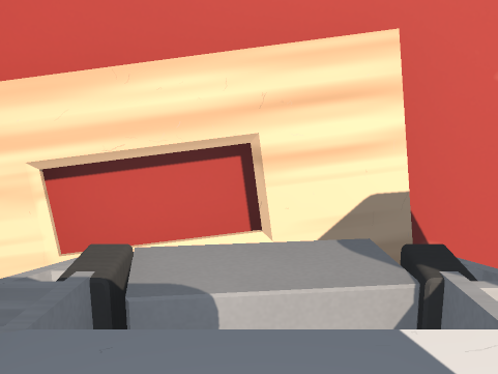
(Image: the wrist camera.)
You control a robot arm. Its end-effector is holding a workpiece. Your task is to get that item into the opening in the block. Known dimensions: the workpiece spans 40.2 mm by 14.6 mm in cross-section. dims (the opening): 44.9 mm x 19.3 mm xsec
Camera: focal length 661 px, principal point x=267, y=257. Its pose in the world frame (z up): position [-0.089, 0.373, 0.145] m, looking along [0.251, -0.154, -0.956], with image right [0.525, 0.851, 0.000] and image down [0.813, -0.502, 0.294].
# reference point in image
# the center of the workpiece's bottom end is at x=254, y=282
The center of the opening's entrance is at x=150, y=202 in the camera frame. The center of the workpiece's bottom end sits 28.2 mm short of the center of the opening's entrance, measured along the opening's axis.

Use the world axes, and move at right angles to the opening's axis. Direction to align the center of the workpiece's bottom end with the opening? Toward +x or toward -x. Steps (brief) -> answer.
Move to the right ≈ -22.4 mm, along [0.52, 0.85, 0.00]
Move toward the bottom of the picture ≈ -8.0 mm, along [0.85, -0.52, 0.00]
x: -22.4 × 0.52 + -8.0 × 0.85 = -18.4 mm
Answer: -x
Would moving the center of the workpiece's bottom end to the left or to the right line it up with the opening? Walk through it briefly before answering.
Leading end at x=254, y=282, opening at x=150, y=202
Gap along the axis ≈ 28.2 mm
Pushed straight in, it lands at x=257, y=239
Its miss has a component of 105.1 px to the right
Scale that way ≈ 4.7 px/mm
Offset = 105.1 / 4.7 = 22.4 mm
Answer: Left
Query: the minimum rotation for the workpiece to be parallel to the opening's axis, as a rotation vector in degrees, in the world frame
[7, -4, 0]
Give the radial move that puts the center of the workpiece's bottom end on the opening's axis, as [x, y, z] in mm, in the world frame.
[-18.5, -14.8, 0.0]
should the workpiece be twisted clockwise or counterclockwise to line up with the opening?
counterclockwise
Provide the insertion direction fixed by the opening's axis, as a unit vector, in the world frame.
[0.00, 0.00, -1.00]
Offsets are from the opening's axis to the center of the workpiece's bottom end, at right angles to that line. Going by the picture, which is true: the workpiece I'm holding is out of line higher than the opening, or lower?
lower
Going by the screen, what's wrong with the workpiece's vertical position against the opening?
It's low
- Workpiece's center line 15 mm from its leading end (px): x=267, y=313
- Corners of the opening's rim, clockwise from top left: x=36, y=171, x=250, y=143, x=262, y=233, x=56, y=258
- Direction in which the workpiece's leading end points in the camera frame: [-0.14, -0.28, 0.95]
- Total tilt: 8°
